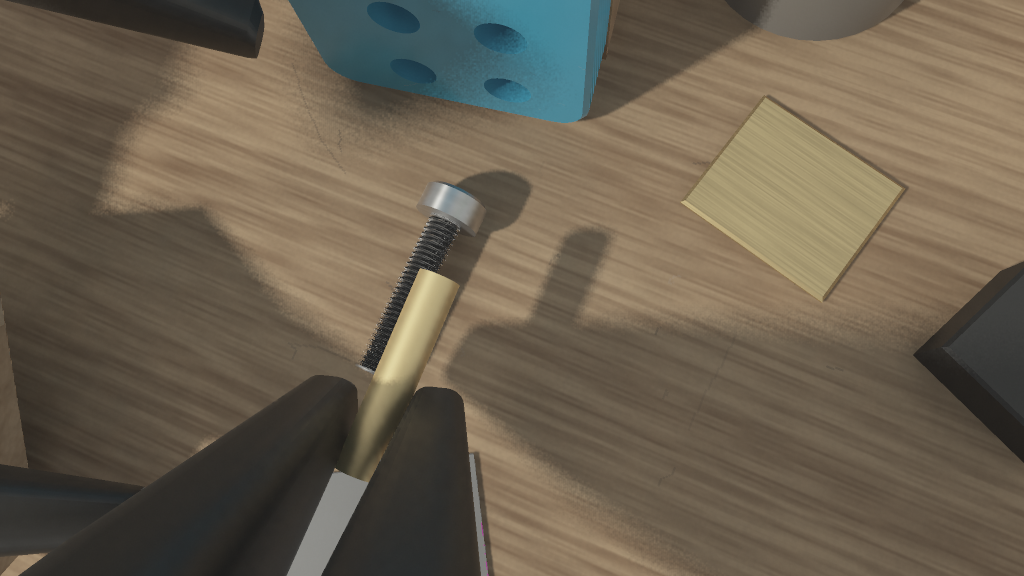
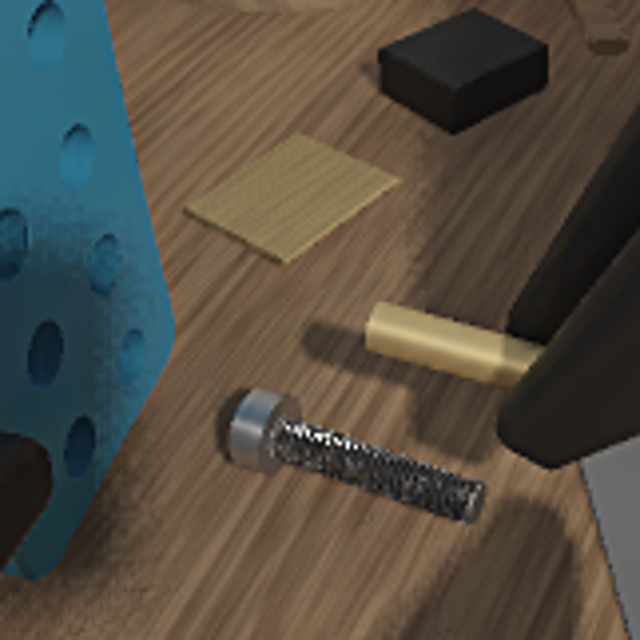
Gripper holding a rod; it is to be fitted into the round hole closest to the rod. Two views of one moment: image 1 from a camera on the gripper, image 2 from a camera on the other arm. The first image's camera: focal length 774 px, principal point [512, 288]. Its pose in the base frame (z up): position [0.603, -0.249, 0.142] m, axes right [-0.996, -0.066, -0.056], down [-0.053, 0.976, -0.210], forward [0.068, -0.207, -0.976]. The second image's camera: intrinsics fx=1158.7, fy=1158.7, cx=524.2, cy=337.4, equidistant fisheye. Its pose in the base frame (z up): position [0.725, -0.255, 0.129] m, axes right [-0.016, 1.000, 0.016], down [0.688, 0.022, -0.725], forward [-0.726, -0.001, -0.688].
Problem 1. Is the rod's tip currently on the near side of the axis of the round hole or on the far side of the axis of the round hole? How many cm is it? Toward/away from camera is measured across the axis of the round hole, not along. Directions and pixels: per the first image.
Far side, 0.4 cm
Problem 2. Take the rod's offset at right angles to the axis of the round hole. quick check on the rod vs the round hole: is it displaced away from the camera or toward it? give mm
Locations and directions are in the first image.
away from the camera, 4 mm
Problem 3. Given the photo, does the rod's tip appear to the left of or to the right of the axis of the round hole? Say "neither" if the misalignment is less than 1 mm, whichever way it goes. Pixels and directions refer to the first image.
neither
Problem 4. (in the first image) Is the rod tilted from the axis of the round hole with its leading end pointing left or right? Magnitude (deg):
Right, 8°
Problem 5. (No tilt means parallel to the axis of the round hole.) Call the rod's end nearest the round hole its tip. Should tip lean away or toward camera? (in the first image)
away
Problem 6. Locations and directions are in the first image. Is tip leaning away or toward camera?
toward
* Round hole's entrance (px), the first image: [500, 39]
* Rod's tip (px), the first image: [439, 277]
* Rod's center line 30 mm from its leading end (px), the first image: [356, 472]
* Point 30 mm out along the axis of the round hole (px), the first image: [449, 225]
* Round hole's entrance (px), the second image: [105, 265]
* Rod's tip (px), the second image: [376, 326]
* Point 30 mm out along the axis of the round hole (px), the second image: [319, 295]
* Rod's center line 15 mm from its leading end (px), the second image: [490, 358]
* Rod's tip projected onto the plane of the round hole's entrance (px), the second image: [110, 286]
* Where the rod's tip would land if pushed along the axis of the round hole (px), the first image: [501, 50]
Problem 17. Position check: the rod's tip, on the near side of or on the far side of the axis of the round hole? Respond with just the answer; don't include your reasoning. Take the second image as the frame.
Far side
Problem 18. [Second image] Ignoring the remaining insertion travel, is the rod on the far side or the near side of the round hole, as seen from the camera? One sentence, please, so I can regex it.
It is on the far side.
